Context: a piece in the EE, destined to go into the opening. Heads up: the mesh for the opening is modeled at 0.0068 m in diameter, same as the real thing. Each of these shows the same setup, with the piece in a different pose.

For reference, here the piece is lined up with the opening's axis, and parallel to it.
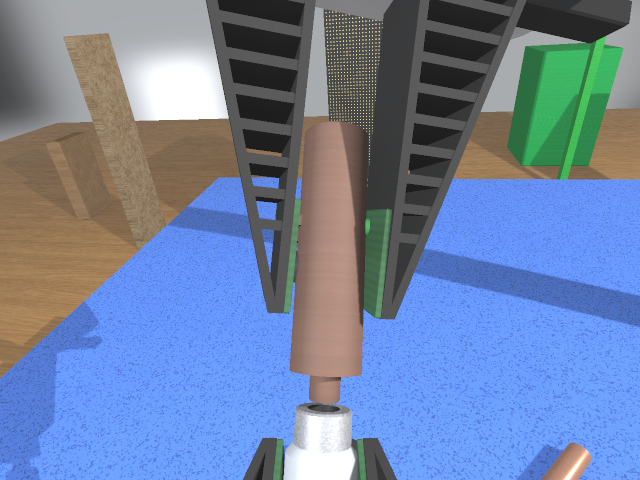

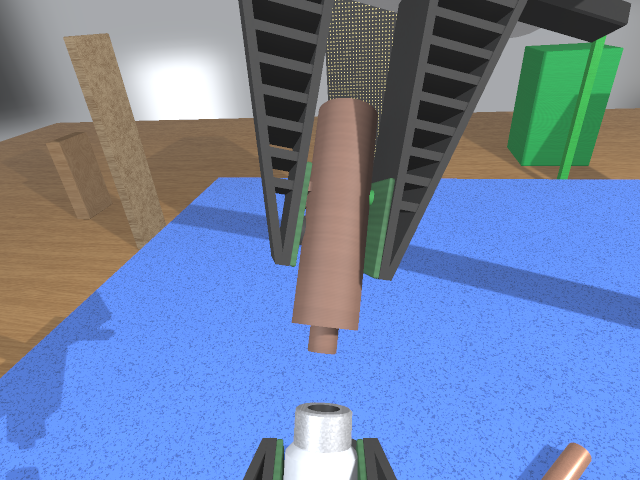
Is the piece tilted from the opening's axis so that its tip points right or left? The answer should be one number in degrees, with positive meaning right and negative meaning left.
-4
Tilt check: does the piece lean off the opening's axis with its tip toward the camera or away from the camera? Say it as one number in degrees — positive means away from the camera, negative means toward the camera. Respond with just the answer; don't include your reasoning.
-1
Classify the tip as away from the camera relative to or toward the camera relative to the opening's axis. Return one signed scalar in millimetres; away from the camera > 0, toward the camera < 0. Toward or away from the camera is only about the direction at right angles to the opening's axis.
5
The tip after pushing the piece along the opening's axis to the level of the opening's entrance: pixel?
(319, 403)

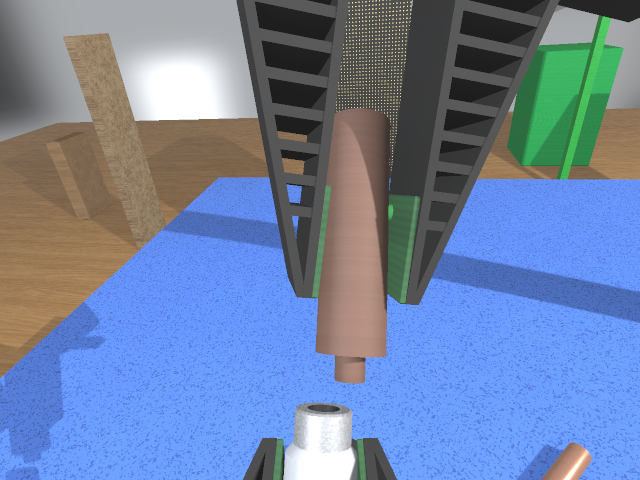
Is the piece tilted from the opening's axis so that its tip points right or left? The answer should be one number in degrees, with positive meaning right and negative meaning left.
0
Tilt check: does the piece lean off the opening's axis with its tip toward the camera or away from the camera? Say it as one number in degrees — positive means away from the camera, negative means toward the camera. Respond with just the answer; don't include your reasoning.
0
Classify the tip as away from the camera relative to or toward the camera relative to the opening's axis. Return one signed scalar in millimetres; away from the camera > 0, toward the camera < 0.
1
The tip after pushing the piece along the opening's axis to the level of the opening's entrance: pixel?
(348, 408)

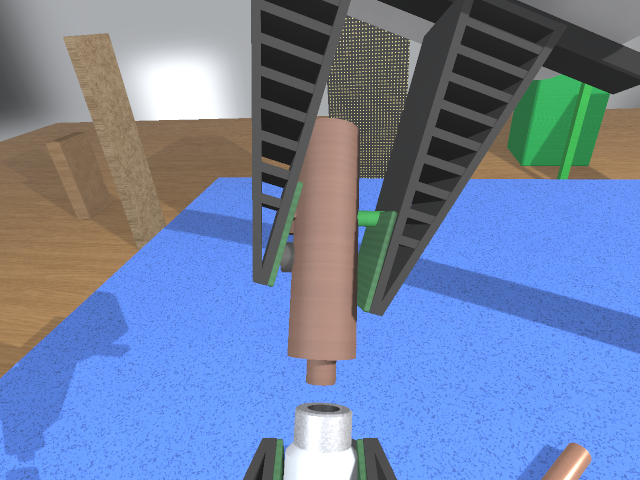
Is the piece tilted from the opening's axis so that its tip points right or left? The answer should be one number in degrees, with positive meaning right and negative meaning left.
1
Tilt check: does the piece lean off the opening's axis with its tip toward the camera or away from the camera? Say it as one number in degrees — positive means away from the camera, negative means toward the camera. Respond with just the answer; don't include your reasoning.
0
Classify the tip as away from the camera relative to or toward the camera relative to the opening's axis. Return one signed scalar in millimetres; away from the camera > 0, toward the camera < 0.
4
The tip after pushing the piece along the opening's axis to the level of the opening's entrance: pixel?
(319, 404)
